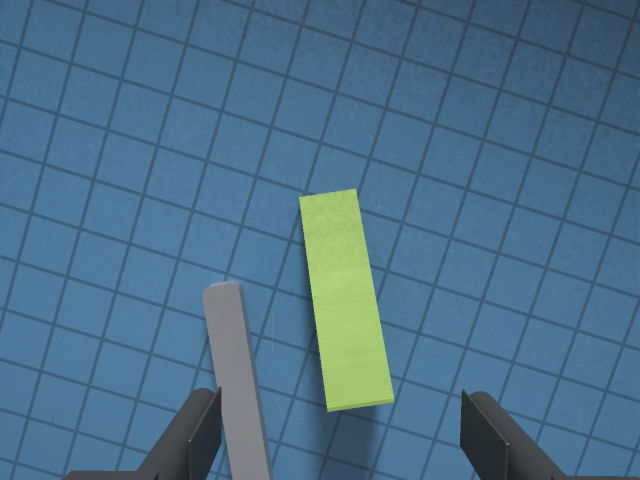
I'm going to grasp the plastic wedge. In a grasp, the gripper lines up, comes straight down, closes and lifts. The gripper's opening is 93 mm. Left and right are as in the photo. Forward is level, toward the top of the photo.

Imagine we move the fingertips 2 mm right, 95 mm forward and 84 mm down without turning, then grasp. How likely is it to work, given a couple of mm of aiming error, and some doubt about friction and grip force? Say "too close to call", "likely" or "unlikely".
too close to call
